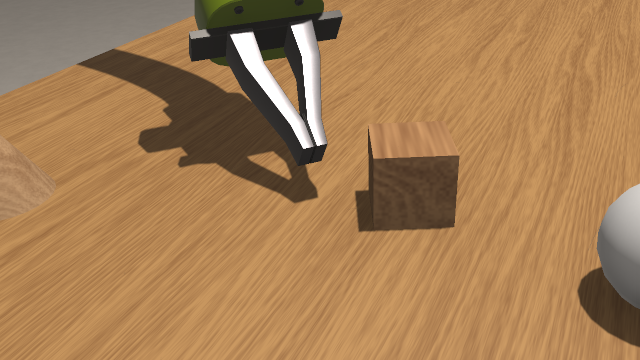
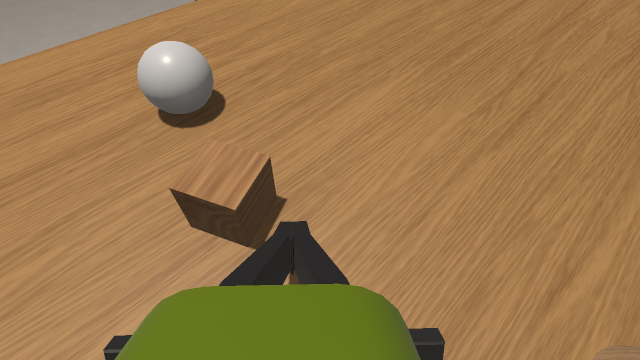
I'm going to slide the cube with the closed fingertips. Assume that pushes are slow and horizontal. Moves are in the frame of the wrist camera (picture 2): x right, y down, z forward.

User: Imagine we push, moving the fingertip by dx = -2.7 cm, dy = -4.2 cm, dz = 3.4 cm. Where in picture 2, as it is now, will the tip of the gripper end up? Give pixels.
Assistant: (254, 159)

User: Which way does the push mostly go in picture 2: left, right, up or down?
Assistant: up

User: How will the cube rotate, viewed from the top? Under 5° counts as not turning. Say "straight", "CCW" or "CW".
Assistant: CCW
